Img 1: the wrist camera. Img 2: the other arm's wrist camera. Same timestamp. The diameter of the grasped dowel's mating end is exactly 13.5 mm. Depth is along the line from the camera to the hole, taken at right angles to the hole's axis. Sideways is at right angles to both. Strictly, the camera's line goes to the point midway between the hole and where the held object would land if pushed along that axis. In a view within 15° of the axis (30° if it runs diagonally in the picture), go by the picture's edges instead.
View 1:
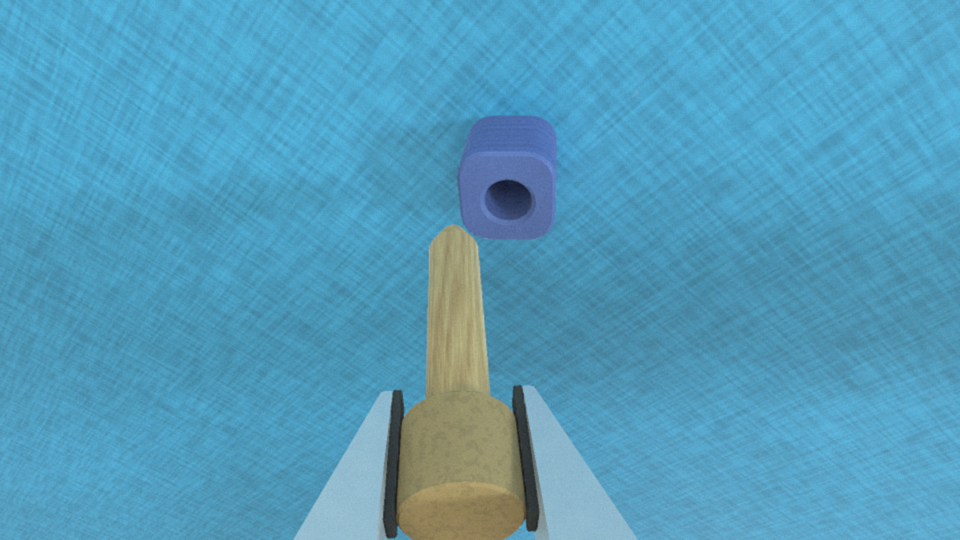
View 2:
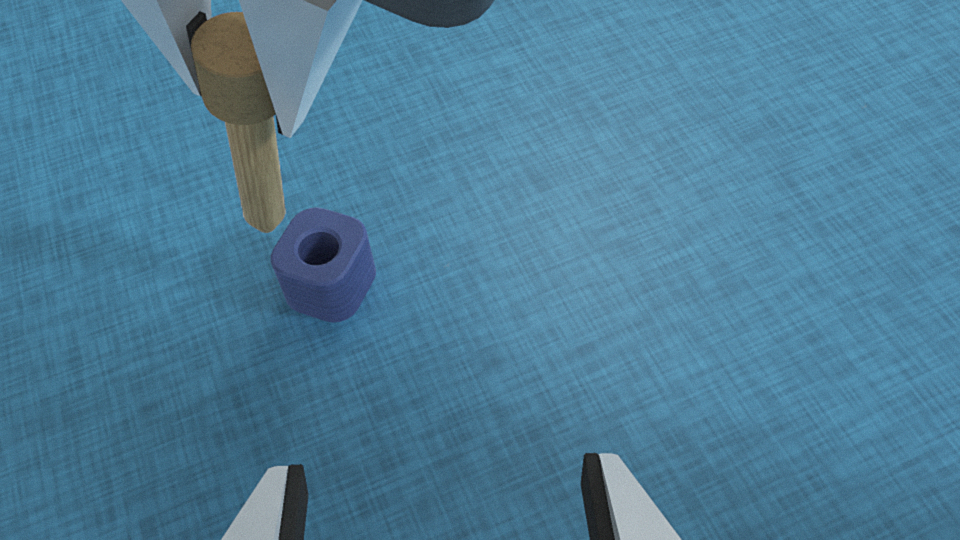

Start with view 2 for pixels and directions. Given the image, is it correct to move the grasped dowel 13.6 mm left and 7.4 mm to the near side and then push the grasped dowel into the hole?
Not yet. That move goes the wrong way. Swing the grasped dowel's rear end 7 degrees left and 7 degrees to the far side, pivoting on its tip. Shift the grasped dowel 13.6 mm right and 7.4 mm to the near side. Then push it straight in.
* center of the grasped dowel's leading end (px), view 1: x=453, y=233
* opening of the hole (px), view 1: x=507, y=202
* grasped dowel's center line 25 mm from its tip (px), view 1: x=454, y=291
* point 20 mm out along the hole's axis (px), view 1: x=501, y=243
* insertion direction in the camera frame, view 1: [0.11, -0.63, 0.77]
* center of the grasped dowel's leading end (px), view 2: x=266, y=225
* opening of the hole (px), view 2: x=317, y=246
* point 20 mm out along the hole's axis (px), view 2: x=306, y=209
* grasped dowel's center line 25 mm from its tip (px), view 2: x=259, y=180
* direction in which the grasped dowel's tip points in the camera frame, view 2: [-0.11, 0.50, 0.86]
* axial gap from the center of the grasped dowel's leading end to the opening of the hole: 10.2 mm
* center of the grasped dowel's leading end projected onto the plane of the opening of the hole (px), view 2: x=273, y=243
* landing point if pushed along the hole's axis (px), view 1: x=458, y=213

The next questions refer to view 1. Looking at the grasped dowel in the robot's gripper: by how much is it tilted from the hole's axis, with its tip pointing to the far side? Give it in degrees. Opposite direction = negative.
+2

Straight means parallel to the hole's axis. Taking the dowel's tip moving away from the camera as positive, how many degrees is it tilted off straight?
2°
